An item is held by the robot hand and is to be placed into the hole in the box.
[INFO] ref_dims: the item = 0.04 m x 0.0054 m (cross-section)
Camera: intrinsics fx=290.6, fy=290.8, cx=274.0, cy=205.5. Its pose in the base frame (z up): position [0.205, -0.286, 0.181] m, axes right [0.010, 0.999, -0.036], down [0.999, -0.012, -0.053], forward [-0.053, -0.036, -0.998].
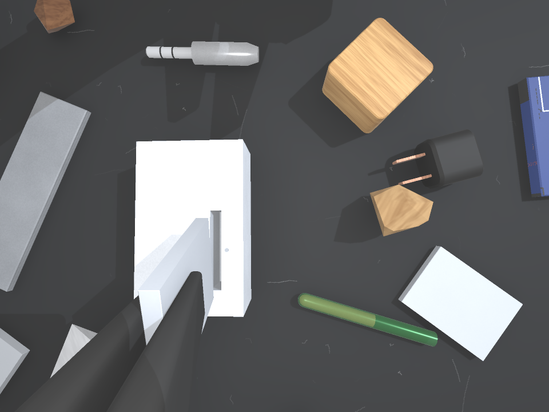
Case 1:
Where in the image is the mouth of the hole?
[215, 250]
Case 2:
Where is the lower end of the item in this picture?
[205, 259]
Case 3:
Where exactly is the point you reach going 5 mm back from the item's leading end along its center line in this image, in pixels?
[202, 264]
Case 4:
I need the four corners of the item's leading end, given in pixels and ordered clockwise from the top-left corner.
[196, 217], [208, 217], [213, 297], [202, 297]
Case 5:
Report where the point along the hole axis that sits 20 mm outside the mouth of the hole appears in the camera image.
[204, 254]
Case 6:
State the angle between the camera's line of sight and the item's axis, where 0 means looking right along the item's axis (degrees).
30
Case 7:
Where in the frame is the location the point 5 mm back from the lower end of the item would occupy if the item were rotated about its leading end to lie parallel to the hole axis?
[202, 260]
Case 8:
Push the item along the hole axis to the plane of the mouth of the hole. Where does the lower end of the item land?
[213, 255]
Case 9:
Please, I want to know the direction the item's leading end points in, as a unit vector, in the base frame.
[-0.33, -0.03, -0.94]
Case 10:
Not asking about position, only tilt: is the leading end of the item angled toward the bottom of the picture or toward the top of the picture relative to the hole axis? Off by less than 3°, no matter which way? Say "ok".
Up
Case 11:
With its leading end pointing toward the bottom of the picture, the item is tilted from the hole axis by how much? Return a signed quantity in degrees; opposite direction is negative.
-20
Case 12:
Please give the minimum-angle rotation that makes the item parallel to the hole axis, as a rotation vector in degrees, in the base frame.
[2, -20, 0]
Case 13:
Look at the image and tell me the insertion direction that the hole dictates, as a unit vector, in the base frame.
[0.00, 0.00, -1.00]
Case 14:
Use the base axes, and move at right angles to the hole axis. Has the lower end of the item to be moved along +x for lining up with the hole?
No
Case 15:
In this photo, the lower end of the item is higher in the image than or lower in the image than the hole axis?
Lower
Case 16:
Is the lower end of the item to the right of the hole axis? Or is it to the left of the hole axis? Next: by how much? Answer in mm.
1.0 mm left
